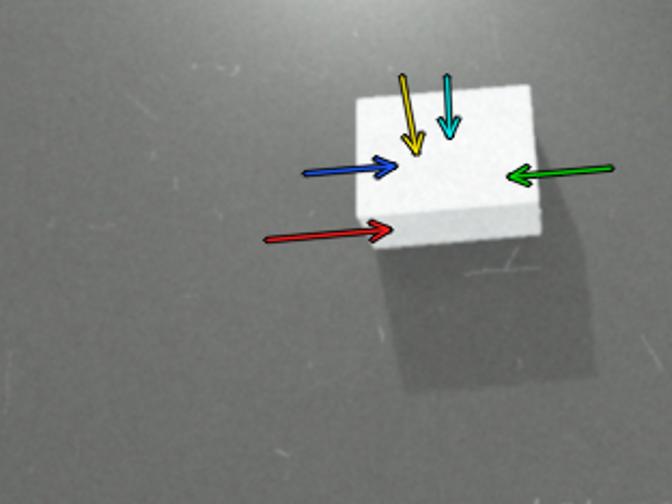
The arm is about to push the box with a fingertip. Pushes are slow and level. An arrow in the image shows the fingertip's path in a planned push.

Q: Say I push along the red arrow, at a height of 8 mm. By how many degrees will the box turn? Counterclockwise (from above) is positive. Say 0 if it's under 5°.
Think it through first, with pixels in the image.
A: The push goes from [266, 240] to [388, 229].
In the image, it goes mostly right.
The center of mass is at [450, 168]. Projected to the push's height, it's at [453, 179].
The push's line passes below the center of mass.
Pushing right, below the center of mass, turns it counterclockwise.
Answer: 15
